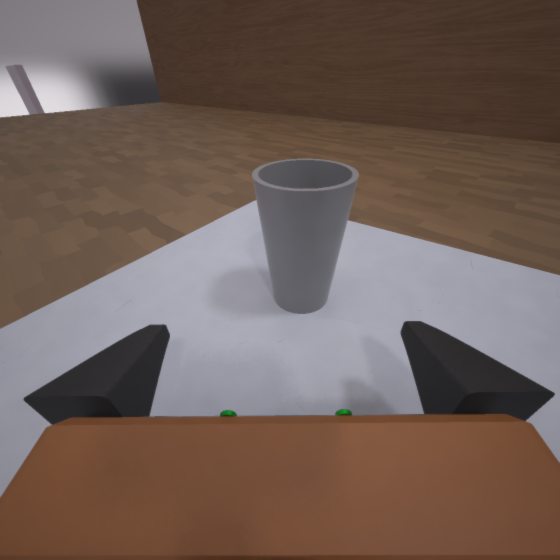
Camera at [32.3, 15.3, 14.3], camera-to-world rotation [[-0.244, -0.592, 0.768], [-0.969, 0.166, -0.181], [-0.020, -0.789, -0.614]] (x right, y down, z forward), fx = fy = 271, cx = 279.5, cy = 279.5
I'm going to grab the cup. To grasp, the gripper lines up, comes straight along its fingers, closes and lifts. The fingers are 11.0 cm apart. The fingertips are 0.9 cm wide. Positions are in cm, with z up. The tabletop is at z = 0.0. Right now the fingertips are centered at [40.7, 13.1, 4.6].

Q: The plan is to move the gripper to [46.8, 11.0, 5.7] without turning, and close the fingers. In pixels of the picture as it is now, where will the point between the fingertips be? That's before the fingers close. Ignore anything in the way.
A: [291, 240]

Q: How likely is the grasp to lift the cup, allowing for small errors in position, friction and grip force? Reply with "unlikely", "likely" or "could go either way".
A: could go either way

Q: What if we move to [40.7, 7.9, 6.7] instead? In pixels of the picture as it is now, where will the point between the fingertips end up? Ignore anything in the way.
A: [394, 274]

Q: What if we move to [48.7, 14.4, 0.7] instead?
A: [243, 291]

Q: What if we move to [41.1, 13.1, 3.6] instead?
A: [282, 335]

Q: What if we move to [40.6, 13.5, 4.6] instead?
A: [277, 331]
